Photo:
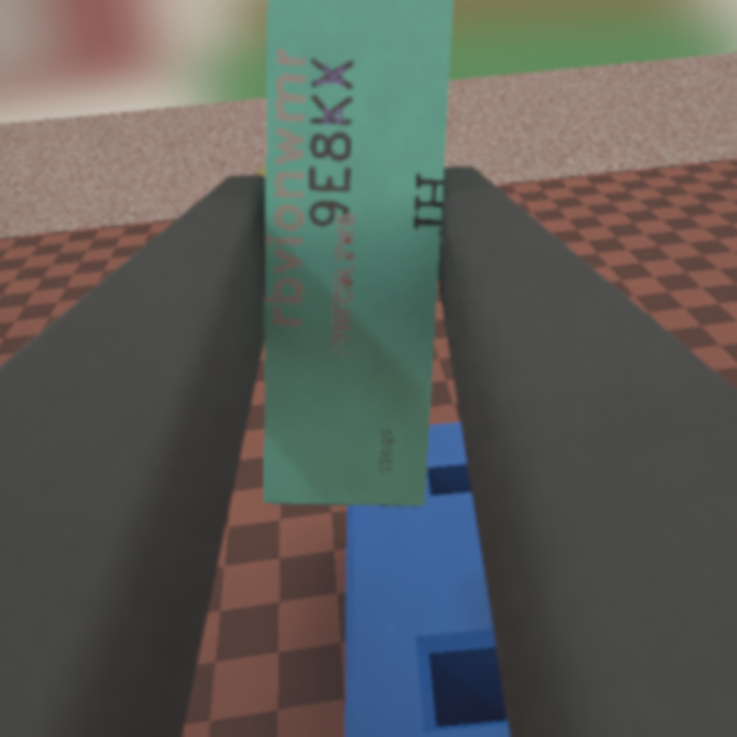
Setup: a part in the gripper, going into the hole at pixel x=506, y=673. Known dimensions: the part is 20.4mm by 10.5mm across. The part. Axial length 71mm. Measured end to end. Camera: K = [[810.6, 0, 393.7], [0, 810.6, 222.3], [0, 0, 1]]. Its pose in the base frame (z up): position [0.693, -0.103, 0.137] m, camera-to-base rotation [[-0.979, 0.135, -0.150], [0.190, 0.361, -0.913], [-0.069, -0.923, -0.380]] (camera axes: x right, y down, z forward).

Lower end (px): (345, 485)
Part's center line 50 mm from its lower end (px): (357, 107)
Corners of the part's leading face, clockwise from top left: (276, 465), (415, 468), (420, 506), (268, 503)
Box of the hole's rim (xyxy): [427, 631, 593, 719]
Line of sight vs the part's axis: 59°
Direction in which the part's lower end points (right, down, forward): [-0.04, 0.97, 0.22]
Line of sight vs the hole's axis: 39°
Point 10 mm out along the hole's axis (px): (505, 622)
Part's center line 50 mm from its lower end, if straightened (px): (303, 120)
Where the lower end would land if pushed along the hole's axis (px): (365, 662)
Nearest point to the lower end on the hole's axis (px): (502, 492)
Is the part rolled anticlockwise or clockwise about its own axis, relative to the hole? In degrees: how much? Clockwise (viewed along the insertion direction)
Clockwise, 1°
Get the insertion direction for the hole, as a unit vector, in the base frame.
[0.00, 0.00, -1.00]
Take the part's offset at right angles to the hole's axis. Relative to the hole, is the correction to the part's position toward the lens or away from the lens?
Toward the lens
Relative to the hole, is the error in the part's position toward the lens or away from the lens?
Away from the lens
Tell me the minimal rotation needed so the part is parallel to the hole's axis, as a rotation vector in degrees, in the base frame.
[-8, 8, 0]
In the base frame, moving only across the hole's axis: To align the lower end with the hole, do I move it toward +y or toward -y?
+y
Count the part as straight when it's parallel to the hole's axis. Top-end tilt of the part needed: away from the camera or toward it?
The top end needs tilting 10° toward the camera.
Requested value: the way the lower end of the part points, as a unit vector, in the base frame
[0.14, 0.14, -0.98]
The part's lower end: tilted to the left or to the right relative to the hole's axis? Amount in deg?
Left, 6°
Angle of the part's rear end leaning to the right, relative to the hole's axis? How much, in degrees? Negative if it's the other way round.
+6
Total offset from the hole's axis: 21 mm
